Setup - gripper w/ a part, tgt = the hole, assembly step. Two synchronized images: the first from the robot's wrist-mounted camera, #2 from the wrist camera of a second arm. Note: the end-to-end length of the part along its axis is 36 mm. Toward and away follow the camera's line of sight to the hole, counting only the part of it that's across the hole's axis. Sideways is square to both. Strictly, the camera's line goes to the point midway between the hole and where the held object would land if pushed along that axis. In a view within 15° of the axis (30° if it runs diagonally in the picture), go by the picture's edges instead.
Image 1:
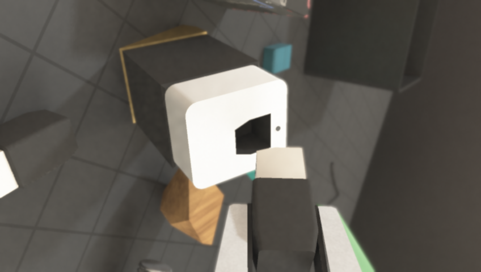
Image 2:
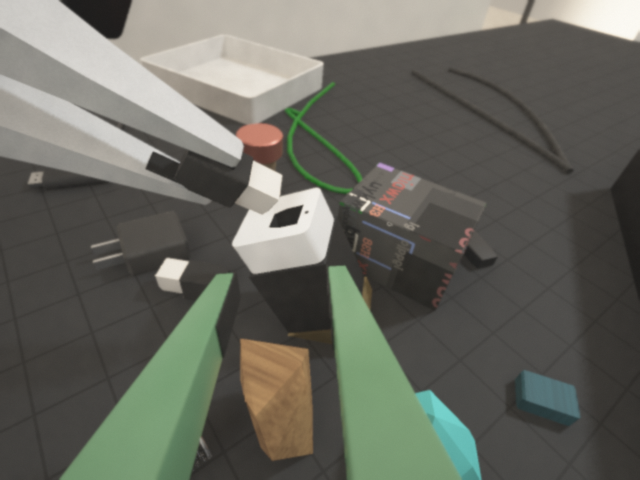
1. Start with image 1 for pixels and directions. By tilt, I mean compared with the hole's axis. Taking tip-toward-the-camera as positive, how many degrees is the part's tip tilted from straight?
-11 degrees
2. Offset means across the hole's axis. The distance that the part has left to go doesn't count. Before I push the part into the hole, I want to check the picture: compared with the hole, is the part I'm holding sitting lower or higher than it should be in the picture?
lower
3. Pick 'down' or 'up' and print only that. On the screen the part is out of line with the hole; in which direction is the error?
down
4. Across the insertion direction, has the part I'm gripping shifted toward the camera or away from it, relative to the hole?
It has shifted away from the camera.
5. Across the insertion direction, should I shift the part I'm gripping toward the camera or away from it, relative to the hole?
I should shift it toward the camera.
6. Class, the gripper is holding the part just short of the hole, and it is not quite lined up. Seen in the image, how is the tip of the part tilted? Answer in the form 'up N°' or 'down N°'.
up 33°
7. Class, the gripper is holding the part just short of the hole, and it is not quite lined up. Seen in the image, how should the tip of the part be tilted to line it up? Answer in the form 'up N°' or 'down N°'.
down 33°
